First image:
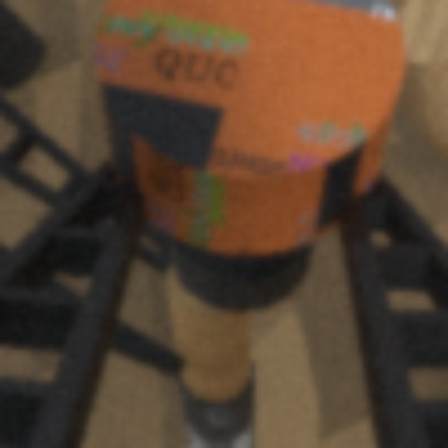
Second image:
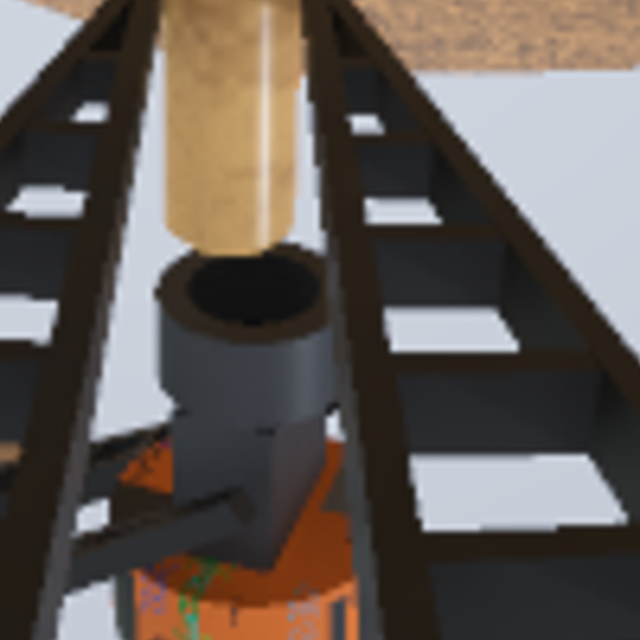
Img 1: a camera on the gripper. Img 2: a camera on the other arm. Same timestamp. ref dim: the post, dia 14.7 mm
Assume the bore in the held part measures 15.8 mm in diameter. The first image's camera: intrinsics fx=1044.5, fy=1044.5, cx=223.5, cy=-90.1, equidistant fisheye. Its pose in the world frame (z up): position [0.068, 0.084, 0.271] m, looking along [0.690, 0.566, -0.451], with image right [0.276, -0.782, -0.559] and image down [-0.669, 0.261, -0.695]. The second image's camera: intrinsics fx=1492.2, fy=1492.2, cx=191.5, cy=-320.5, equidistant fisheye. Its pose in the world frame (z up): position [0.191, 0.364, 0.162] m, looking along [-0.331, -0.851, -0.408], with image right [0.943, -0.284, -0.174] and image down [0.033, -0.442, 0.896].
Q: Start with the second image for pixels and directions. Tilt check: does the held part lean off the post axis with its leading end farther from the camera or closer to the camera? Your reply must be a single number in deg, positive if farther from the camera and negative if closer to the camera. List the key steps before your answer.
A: Leading end at (253, 287)
50 mm back along its center line: (251, 581)
If it were straight, that would be at (246, 586)
The difference has a component of 5.6 px farther from the camera
At about 4.86 px/mm, that's 5.6 / 4.86 = 1.2 mm
Its rear end leans asin(1.2 / 50) = 1° that way, so its leading end points closer to the camera
So: -1
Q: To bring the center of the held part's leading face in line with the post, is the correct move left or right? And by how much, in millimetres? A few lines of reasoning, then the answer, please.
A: Leading end at (253, 287), post at (229, 233)
Gap along the axis ≈ 10.4 mm
Pushed straight on, it lands at (255, 213)
Its miss has a component of 25.4 px right
Scale that way ≈ 8.78 px/mm
Offset = 25.4 / 8.78 = 2.9 mm
So: left, 2.9 mm
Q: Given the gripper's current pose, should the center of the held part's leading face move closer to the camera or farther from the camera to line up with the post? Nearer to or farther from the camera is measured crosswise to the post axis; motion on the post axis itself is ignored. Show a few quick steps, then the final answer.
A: The second image: leading end at (253, 287), post at (229, 233)
The first image: leading end at (240, 248), post at (208, 274)
Let g be the gap along the axis, d the offset away from the second image's camera, and s the offset to the right in the second image
s ≈ 2.9 mm
In the second image it looks 6.6 mm out along the axis: 0.86 g - 0.5 d = 6.6
In the first image it looks 5.5 mm across the axis (right is positive): 0.79 d + 0.61 s = 5.5
Solving: g = 10.4 mm, d = 4.7 mm
So: closer
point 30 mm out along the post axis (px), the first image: (202, 189)
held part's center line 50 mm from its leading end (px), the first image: (249, 68)
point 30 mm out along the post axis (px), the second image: (226, 438)
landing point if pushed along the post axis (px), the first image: (241, 274)
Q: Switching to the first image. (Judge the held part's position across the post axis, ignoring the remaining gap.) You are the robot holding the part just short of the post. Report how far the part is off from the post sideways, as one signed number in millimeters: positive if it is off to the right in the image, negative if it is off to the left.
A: +5.5 mm
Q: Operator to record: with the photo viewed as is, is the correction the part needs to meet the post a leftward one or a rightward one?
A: Leftward
